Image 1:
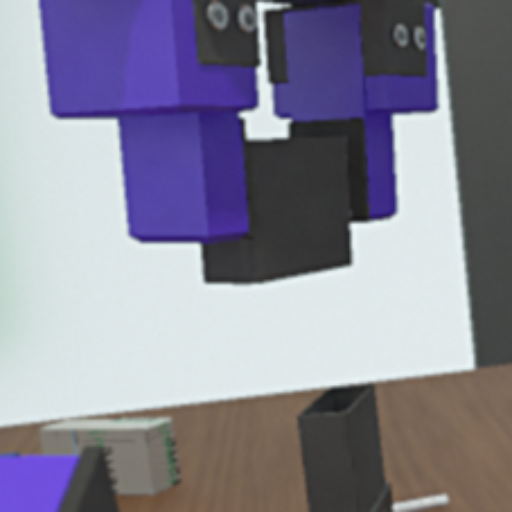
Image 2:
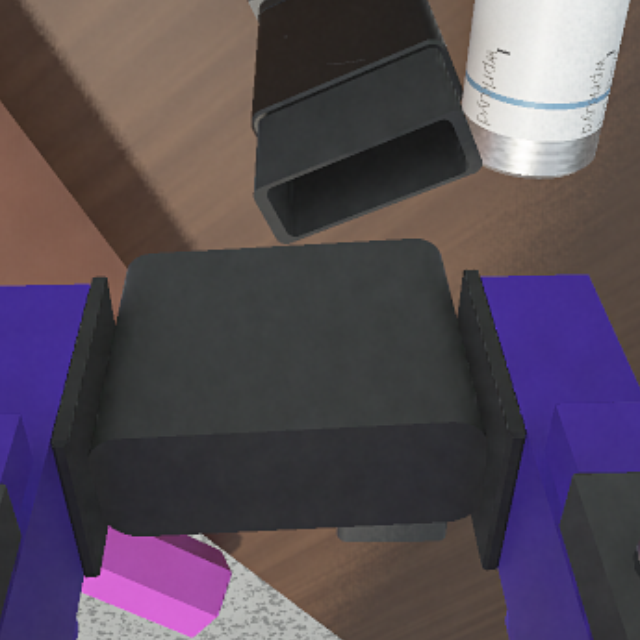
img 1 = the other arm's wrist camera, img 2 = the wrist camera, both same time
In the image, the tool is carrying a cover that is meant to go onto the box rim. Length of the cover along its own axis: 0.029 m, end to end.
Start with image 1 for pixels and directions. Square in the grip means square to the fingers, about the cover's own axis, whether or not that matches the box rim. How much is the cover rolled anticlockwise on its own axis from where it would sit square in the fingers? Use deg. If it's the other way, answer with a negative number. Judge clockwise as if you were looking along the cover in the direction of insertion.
3
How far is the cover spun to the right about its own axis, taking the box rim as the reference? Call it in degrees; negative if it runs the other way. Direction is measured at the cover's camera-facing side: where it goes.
-21
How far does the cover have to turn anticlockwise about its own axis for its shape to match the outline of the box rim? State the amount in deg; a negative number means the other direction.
21
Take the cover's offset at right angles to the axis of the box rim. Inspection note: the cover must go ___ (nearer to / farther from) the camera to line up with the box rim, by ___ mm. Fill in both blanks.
Farther from, 8.8 mm
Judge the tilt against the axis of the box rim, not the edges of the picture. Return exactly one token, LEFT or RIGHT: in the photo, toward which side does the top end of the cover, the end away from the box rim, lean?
RIGHT
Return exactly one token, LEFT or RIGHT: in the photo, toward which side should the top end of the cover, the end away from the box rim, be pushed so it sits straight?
LEFT
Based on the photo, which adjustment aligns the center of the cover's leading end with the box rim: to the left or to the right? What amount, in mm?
9.0 mm right
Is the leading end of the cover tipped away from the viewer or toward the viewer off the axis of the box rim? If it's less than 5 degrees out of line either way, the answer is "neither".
neither
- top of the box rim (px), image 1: (337, 399)
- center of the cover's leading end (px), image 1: (281, 274)
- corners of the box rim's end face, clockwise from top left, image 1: (294, 417), (329, 386), (376, 382), (347, 413)
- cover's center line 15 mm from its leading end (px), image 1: (277, 204)
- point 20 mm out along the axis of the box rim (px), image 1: (327, 313)
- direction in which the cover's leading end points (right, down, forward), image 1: [0.04, 0.98, 0.18]
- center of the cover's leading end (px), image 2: (285, 292)
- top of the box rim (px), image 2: (366, 180)
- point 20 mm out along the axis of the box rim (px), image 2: (377, 254)
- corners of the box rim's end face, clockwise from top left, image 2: (249, 191), (461, 107), (485, 169), (280, 247)
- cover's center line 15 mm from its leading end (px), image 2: (287, 380)
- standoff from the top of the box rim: 30.5 mm
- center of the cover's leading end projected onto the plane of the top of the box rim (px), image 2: (285, 172)
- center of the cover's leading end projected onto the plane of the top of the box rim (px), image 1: (298, 411)
